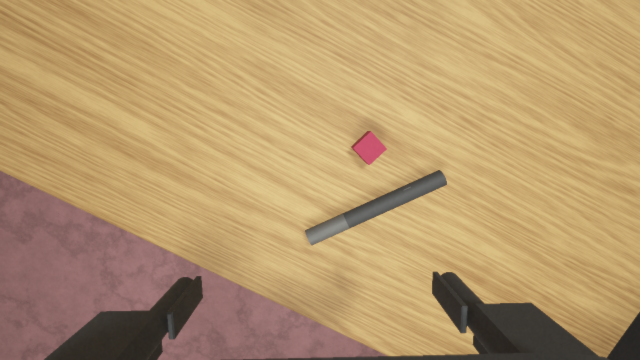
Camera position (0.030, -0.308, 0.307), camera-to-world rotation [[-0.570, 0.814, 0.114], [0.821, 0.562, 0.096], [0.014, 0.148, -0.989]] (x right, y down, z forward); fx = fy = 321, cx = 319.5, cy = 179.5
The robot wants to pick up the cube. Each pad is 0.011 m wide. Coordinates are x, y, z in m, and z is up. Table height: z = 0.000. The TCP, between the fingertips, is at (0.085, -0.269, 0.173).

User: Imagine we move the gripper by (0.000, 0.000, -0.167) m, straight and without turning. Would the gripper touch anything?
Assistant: Yes.

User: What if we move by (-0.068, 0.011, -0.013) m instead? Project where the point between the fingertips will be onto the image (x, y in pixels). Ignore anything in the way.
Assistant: (420, 170)

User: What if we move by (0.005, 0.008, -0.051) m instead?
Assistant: (322, 258)
